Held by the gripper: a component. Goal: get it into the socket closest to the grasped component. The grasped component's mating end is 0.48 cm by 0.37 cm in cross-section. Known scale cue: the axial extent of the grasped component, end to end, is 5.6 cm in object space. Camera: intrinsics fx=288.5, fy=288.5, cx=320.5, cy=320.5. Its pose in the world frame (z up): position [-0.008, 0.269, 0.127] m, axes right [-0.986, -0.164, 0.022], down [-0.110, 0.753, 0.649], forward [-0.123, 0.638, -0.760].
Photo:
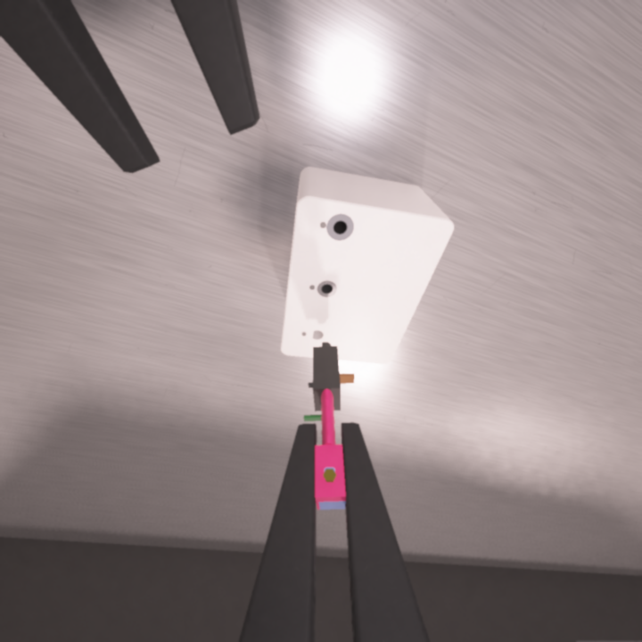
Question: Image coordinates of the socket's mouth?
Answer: (317,335)
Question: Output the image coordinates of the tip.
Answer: (325,345)
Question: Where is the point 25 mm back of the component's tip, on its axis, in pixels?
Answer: (327,398)
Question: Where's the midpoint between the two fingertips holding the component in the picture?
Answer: (328,427)
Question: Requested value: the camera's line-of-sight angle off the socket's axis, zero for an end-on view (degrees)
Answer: 43
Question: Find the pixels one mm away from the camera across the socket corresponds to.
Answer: 1.7
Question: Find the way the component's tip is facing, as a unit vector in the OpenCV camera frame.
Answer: [-0.01, -0.66, 0.75]
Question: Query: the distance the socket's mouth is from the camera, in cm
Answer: 12.3 cm
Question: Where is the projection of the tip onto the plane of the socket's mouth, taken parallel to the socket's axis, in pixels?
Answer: (324,333)
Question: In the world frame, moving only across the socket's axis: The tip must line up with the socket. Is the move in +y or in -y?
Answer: +y
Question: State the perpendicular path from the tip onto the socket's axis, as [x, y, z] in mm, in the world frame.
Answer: [3.1, 1.3, 0.0]
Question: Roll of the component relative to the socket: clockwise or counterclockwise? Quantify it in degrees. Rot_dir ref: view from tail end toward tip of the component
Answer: Unclear from this view: somewhere between 12° clockwise and 18° counterclockwise. A closer look or another angle would help.
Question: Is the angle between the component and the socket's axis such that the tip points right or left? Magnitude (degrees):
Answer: 1° right
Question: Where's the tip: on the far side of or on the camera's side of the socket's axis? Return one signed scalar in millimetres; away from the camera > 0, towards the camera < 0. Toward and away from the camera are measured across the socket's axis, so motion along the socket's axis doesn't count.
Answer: -0.7
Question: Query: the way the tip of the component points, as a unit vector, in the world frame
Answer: [-0.01, -0.02, -1.00]
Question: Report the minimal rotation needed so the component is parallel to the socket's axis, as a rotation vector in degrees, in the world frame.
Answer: [1, 0, 0]
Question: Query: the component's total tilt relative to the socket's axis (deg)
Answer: 1
